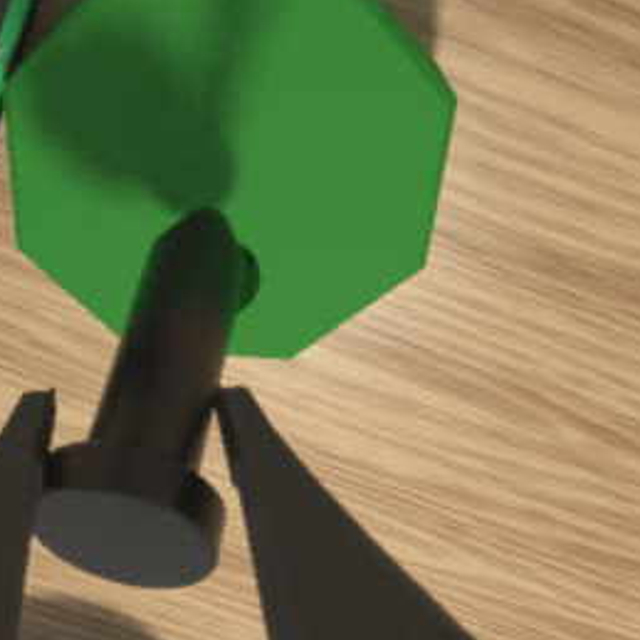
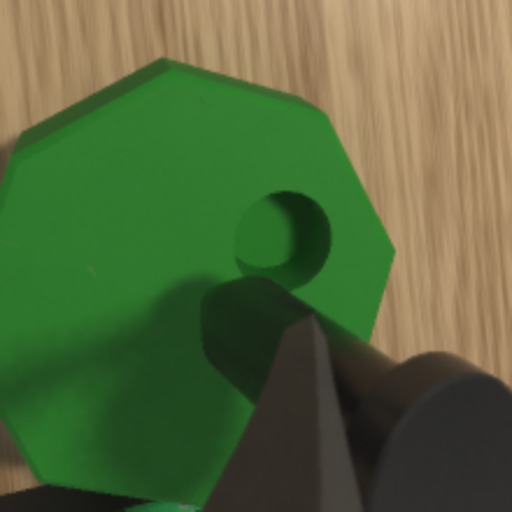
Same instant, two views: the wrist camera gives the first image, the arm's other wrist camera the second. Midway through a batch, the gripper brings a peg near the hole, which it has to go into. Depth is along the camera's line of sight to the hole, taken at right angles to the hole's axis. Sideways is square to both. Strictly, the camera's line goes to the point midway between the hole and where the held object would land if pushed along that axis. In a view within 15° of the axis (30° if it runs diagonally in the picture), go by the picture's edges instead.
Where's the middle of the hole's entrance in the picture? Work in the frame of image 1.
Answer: (208, 277)
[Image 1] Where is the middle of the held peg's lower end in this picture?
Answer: (207, 224)
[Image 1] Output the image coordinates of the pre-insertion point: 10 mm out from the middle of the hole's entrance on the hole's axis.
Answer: (206, 304)
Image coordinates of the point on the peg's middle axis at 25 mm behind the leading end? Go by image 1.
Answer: (178, 328)
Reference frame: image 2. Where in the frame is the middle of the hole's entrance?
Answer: (283, 241)
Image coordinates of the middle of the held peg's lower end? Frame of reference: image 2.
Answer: (219, 304)
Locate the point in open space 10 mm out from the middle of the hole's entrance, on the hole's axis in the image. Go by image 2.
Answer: (295, 259)
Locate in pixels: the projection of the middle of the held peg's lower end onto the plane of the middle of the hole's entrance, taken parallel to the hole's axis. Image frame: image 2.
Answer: (213, 287)
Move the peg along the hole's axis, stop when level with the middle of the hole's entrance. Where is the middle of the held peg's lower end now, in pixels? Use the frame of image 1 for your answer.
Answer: (209, 204)
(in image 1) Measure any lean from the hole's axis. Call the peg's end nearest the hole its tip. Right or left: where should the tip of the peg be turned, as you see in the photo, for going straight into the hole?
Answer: left
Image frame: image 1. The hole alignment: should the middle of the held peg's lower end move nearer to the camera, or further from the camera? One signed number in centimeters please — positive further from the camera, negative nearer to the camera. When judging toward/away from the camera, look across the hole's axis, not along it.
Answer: 1.57
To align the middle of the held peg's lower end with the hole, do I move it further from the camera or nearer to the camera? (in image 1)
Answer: further
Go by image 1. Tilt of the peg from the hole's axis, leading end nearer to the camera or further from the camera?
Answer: nearer
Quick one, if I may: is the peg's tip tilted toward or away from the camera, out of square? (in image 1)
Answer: Toward
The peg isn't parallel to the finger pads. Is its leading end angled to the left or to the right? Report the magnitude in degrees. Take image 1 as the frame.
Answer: 15.1 deg right
